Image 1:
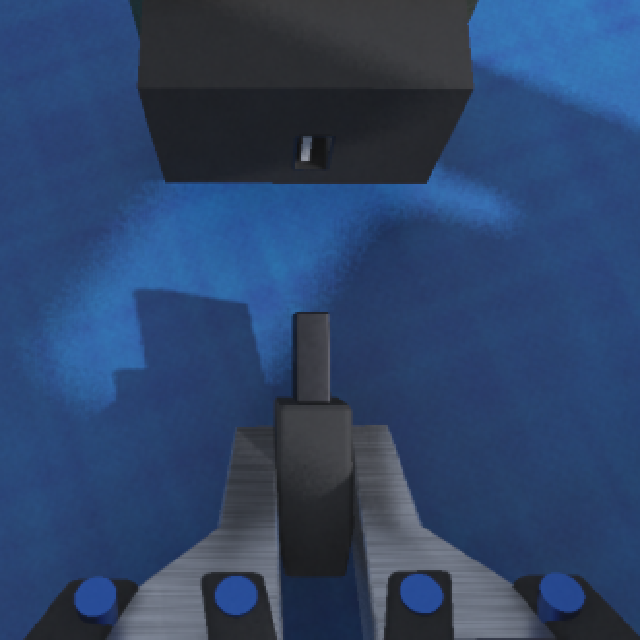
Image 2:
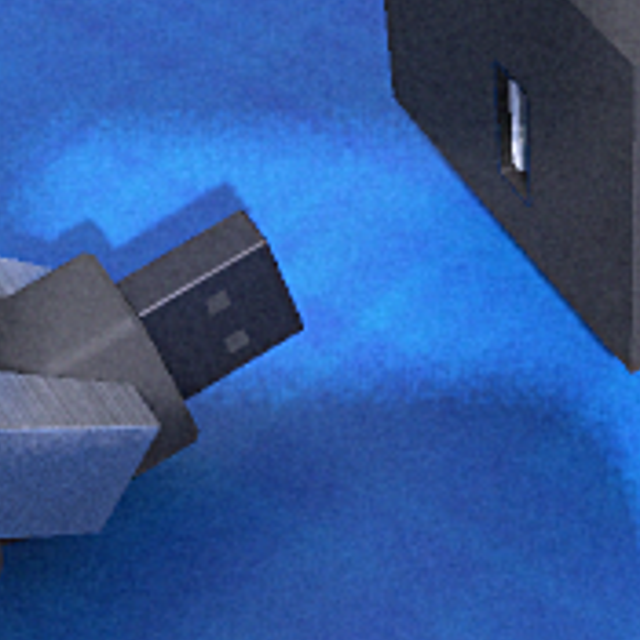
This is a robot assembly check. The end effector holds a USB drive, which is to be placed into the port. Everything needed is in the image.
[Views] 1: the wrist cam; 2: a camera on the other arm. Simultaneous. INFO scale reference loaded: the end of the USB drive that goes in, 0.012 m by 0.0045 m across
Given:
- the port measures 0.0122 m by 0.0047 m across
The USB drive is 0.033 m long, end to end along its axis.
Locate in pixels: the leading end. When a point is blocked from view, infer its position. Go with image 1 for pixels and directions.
[309, 313]

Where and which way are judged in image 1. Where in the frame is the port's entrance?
[312, 153]

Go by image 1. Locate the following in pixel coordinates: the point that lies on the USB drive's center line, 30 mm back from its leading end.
[311, 537]

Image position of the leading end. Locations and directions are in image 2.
[275, 269]

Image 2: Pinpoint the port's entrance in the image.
[512, 134]

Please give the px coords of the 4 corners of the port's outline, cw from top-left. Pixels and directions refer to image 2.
[495, 62], [525, 94], [529, 204], [501, 172]

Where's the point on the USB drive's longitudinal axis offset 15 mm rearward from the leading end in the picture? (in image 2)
[115, 363]

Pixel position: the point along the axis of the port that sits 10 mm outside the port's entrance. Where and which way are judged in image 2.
[407, 178]

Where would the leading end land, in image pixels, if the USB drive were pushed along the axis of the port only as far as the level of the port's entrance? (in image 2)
[511, 169]

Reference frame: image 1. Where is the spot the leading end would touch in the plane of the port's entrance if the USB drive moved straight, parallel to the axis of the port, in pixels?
[307, 164]

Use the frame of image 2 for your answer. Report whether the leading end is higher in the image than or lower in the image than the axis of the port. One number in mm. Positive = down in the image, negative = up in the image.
2.7

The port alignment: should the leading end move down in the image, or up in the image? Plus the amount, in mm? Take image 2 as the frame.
up, 2.7 mm

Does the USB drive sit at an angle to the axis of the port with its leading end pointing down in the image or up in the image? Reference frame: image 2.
up

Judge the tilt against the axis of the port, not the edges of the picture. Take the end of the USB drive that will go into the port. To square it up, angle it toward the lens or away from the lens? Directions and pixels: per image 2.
Away from the lens

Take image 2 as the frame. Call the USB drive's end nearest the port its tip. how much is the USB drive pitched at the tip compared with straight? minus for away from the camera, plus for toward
+8°

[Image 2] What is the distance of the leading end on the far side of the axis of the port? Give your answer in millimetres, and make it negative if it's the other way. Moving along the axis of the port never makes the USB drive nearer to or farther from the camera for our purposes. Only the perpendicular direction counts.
3.5

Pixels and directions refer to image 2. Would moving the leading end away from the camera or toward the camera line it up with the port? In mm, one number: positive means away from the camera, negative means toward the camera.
-3.5

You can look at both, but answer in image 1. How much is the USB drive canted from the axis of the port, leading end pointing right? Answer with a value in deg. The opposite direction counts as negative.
0
